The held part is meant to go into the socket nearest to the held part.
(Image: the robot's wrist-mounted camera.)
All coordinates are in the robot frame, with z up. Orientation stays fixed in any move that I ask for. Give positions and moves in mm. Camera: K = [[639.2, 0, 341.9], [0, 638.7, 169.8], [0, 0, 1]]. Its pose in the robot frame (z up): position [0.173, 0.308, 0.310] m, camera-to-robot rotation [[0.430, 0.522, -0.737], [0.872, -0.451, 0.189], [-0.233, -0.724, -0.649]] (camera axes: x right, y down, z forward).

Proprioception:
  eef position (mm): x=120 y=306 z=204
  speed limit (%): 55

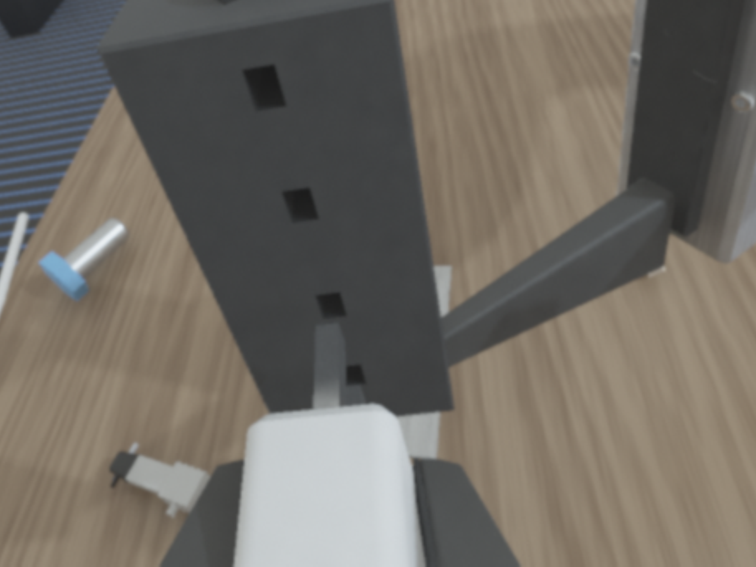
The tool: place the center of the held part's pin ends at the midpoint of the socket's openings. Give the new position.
x=116 y=308 z=204
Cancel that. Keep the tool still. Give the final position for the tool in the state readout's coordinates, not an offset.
x=120 y=306 z=204
